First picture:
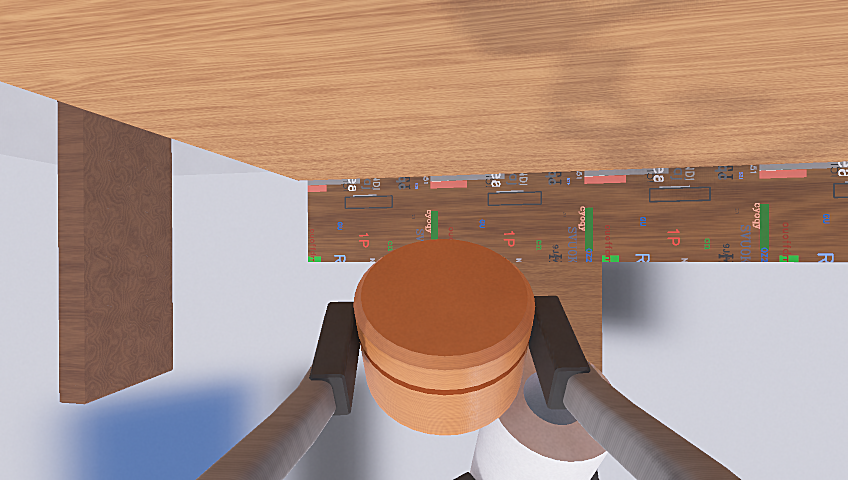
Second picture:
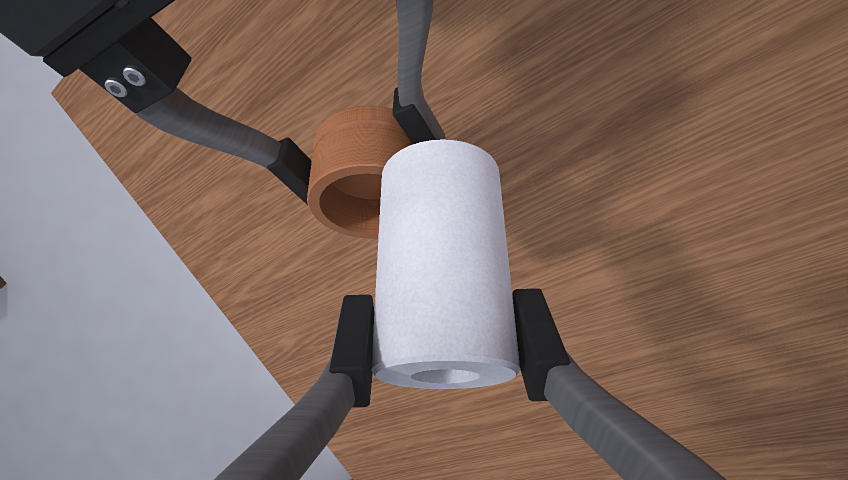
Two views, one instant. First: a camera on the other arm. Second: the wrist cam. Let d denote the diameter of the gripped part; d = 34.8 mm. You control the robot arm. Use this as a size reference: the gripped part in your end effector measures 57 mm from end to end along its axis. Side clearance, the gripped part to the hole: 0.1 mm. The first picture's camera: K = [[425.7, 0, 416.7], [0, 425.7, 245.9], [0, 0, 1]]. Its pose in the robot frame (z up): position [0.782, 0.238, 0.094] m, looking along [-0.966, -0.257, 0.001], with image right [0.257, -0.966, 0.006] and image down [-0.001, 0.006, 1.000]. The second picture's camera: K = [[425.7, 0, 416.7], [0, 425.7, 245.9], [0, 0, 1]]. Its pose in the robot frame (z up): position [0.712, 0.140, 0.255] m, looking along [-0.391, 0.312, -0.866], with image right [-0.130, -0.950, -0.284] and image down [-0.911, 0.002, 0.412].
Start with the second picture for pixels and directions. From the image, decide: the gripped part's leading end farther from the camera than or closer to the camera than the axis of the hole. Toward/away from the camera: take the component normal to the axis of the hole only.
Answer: Closer
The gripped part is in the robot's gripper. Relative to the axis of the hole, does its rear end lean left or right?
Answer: Left
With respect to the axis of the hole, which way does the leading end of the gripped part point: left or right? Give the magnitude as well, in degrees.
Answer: Right, 2 deg
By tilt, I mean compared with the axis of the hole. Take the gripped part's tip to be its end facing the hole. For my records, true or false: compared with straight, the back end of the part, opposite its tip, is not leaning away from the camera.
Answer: False
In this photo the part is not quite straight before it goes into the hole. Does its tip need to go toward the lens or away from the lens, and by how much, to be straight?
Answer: Away from the lens, 3°
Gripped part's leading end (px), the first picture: (554, 396)
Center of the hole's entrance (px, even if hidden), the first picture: (442, 361)
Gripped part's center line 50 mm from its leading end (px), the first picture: (521, 475)
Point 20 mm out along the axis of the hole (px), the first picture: (442, 401)
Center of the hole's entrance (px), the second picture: (370, 206)
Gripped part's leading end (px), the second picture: (440, 179)
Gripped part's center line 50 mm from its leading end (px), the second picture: (444, 346)
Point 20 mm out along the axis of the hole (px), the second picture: (369, 257)
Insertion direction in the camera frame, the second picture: [-0.03, -0.86, 0.51]
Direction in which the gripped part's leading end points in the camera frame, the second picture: [0.01, -0.88, 0.47]
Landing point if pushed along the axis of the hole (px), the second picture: (439, 164)
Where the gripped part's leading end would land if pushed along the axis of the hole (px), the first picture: (557, 383)
